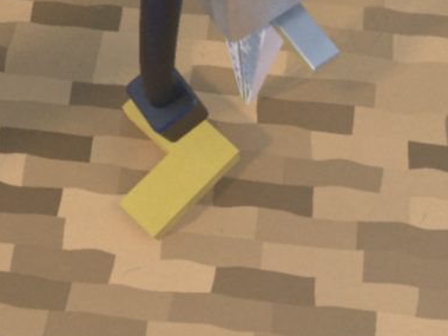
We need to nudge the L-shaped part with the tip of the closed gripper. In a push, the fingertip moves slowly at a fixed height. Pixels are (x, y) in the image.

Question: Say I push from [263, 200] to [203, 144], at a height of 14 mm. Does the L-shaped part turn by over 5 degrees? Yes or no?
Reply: Yes
